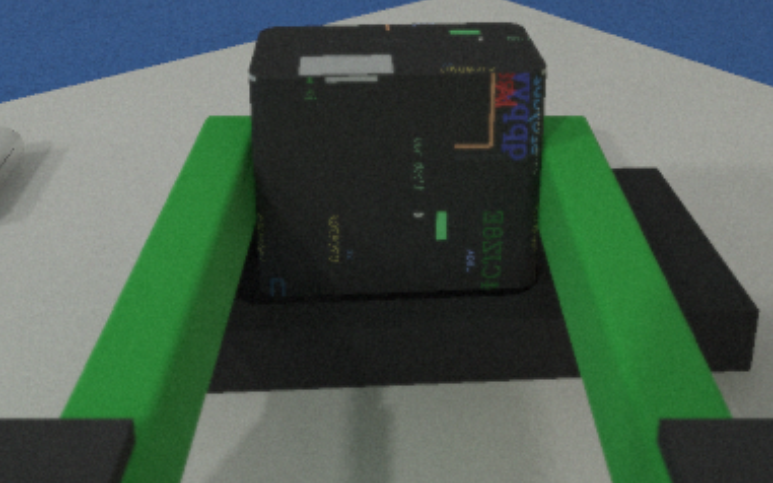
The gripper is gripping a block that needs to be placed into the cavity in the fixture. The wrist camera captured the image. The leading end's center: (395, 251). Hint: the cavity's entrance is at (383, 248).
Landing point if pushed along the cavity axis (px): (395, 252)
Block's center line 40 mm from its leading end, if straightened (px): (395, 71)
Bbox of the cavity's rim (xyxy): [225, 201, 546, 306]
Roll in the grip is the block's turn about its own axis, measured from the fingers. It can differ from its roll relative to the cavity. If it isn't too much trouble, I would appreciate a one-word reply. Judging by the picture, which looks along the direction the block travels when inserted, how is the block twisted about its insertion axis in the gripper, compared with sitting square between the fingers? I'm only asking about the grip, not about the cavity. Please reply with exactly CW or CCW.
CCW
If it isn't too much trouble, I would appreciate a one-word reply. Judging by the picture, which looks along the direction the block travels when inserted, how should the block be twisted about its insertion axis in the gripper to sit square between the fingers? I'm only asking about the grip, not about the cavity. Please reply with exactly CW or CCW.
CW
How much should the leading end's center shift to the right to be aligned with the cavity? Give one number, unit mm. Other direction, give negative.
-2.5
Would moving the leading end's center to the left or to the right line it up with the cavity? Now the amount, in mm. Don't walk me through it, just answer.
Left, 2.5 mm
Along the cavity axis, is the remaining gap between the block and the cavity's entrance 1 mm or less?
Yes
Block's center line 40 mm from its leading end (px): (395, 71)
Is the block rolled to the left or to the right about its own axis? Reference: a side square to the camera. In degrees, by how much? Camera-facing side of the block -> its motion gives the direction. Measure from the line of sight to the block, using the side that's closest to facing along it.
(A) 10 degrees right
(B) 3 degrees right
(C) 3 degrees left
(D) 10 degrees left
B
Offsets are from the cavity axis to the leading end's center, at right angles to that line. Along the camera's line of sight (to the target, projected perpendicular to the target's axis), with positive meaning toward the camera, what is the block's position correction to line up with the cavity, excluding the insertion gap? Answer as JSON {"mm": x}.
{"mm": -1.5}
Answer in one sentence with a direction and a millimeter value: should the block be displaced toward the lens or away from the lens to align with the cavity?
It should be displaced 1.5 mm away from the lens.
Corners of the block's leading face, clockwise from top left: (269, 220), (512, 212), (539, 287), (258, 298)
